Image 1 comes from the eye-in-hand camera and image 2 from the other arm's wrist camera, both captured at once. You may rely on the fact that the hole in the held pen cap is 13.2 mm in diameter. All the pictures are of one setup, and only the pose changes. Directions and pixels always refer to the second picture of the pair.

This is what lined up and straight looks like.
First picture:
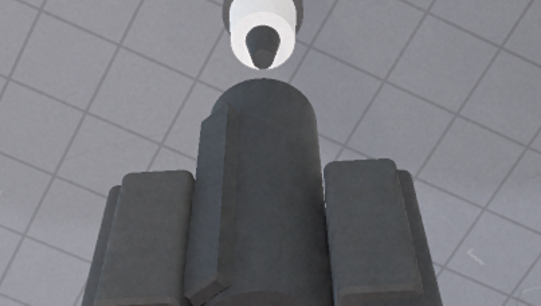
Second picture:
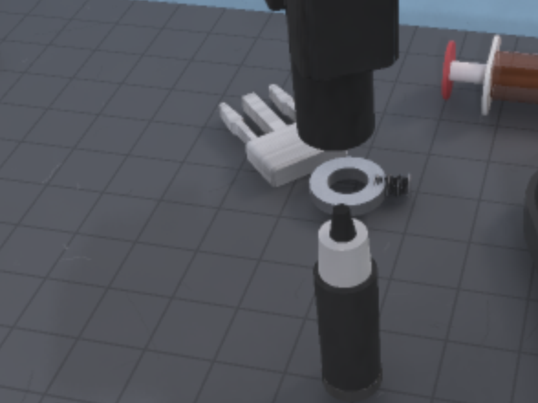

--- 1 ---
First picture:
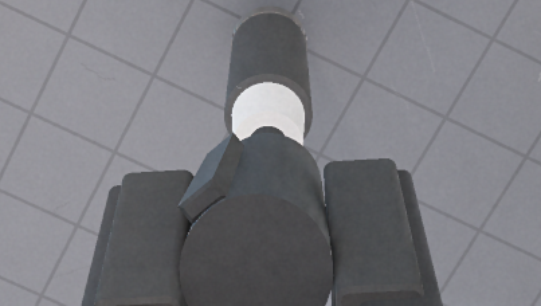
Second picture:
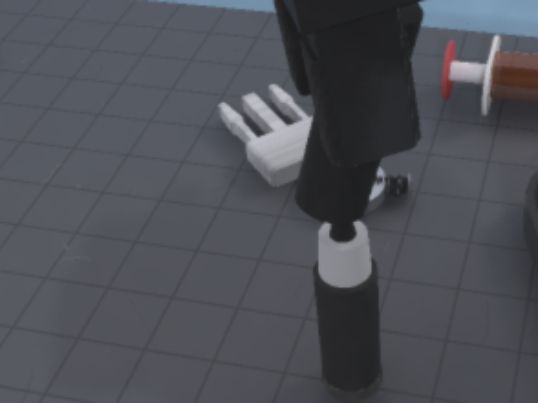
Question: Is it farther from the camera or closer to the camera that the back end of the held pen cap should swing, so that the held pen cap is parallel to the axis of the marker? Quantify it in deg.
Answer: 4° closer
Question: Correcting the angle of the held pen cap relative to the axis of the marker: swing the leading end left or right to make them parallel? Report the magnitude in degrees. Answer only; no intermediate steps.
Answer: 16° right
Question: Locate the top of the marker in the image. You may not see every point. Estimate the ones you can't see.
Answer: (341, 209)
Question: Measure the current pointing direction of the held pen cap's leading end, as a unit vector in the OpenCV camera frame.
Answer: [-0.23, 0.79, 0.57]

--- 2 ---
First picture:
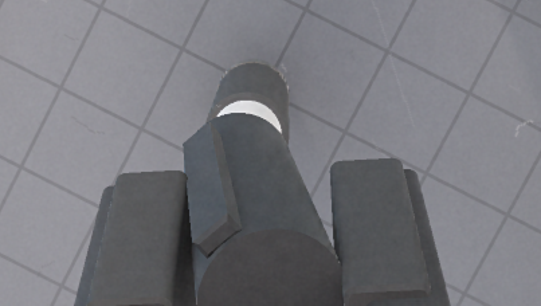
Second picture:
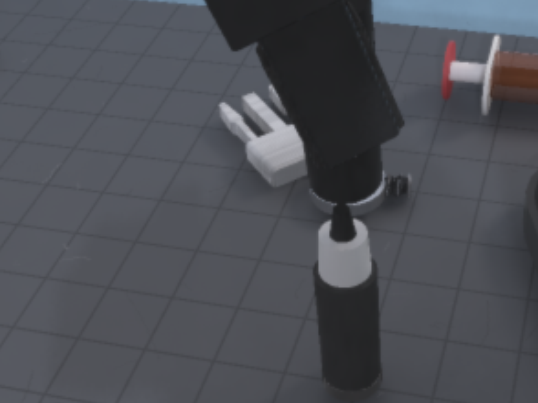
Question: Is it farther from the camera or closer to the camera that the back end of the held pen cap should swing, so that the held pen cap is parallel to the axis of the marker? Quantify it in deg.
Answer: 8° farther
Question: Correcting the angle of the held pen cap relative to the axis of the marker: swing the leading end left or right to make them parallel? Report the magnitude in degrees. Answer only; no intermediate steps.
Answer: 2° left
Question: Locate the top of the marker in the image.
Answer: (341, 209)
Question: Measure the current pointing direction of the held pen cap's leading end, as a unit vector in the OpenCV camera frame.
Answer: [0.06, 0.66, 0.75]

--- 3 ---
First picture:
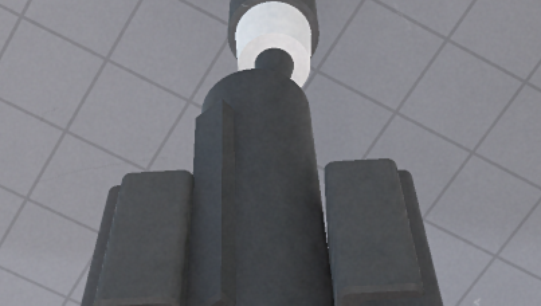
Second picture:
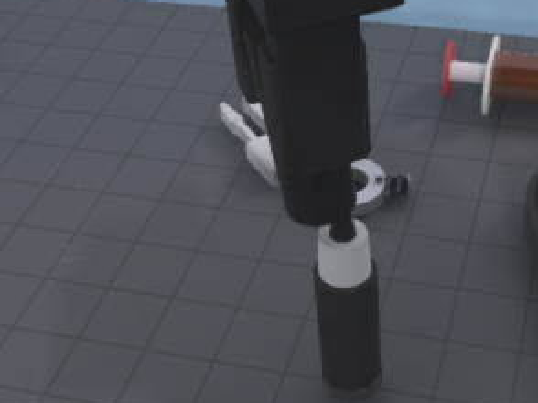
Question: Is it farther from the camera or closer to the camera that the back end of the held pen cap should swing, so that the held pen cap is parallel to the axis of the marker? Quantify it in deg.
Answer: 3° farther
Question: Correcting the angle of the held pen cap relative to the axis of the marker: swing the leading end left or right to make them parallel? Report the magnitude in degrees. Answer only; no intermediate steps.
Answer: 5° left
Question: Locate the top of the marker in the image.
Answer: (341, 209)
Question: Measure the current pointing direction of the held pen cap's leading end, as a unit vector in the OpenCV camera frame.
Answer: [0.11, 0.71, 0.69]

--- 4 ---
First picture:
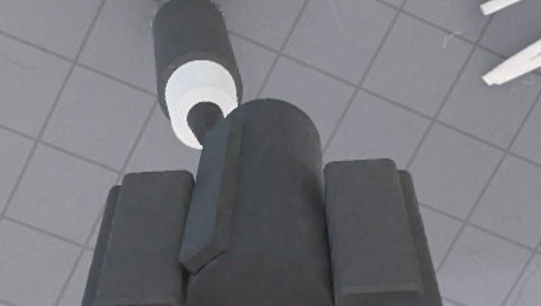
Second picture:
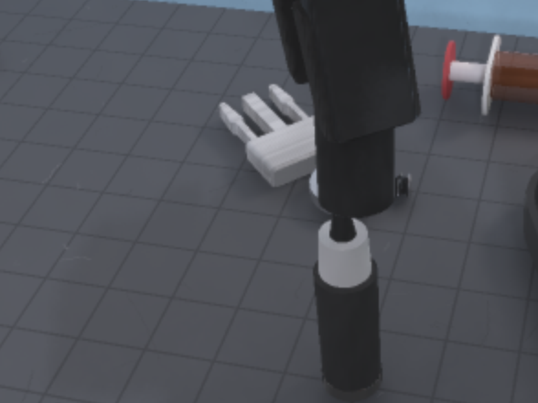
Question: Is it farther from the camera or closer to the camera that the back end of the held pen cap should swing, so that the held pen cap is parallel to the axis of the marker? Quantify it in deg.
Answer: 9° closer
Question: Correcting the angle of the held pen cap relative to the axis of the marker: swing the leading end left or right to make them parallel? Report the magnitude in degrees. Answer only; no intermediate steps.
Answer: 1° right
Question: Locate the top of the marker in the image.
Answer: (341, 209)
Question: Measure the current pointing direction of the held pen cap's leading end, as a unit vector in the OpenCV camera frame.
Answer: [0.02, 0.85, 0.53]
